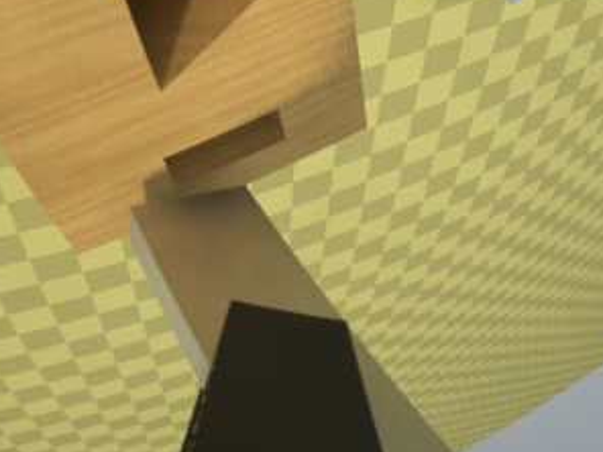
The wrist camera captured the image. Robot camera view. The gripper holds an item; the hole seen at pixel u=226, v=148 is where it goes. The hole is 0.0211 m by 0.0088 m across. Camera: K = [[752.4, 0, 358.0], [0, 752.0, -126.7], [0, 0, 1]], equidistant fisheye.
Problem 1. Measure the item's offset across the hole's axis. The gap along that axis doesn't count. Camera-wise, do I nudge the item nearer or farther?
nearer

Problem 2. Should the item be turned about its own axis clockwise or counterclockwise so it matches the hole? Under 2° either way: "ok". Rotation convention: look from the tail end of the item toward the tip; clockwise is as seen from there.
Counterclockwise

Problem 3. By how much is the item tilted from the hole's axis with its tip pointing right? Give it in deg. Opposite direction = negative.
-4

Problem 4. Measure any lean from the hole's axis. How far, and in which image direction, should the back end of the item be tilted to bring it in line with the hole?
4° to the left

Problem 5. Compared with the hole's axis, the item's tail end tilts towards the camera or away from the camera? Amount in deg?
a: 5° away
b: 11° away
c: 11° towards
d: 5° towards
c

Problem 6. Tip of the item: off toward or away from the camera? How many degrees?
Away, 11°

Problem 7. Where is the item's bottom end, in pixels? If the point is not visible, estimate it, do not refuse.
(187, 212)

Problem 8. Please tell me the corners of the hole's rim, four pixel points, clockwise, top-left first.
(162, 158), (278, 108), (285, 138), (176, 187)

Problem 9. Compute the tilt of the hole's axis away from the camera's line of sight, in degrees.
53

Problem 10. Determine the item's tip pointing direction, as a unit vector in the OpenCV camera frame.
[-0.51, -0.28, 0.81]

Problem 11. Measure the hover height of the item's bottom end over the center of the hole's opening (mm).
4.4

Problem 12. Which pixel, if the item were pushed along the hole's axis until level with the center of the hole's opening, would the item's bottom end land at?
(178, 193)
